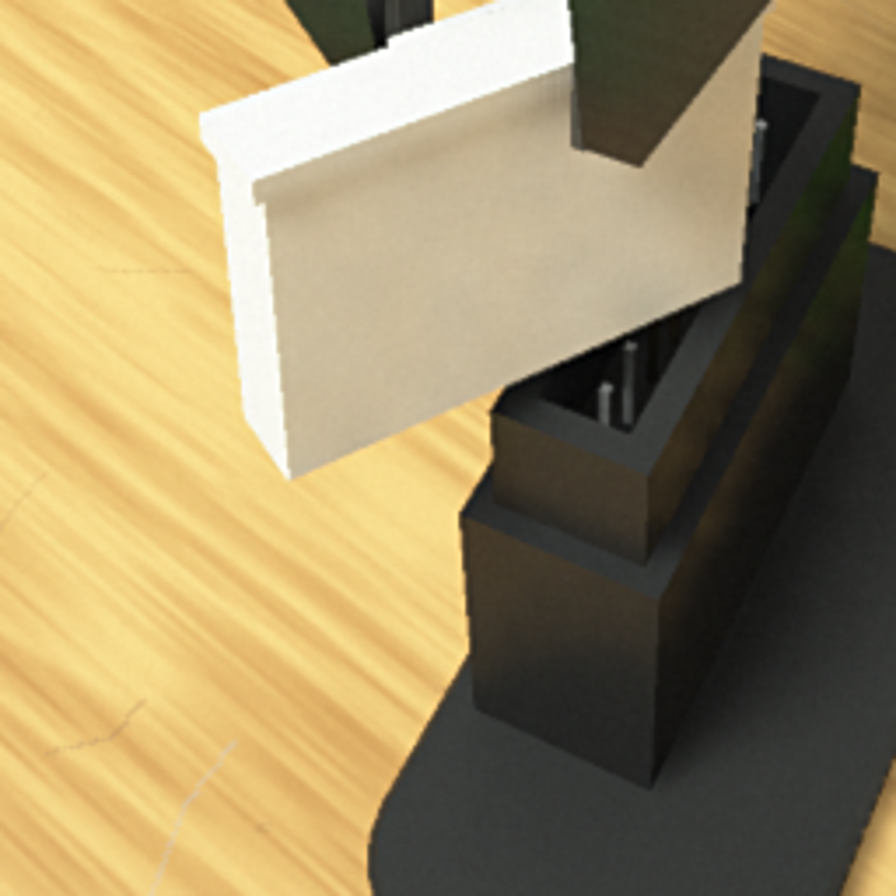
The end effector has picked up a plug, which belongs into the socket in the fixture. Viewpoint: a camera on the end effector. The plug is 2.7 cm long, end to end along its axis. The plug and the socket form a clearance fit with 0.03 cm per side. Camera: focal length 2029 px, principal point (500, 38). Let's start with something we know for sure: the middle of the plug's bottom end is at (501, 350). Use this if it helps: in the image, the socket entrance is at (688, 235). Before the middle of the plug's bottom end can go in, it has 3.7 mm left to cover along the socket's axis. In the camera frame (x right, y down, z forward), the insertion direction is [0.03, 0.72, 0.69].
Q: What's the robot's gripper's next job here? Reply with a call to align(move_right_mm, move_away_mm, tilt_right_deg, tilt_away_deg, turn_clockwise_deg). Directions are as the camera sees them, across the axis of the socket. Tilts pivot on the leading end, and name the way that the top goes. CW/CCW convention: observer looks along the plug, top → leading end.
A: align(13.7, 13.9, -1, -8, -31)
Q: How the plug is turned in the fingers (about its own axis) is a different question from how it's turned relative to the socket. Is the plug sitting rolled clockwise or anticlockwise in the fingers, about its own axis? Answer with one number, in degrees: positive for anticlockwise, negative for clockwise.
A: -31.2
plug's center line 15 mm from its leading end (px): (501, 187)
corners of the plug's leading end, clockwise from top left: (245, 419), (685, 232), (738, 285), (289, 484)
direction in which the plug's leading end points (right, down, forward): [0.00, 0.81, 0.59]
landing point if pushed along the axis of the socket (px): (502, 381)
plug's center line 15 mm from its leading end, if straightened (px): (494, 208)
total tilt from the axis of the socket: 7.7 degrees
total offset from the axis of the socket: 20 mm
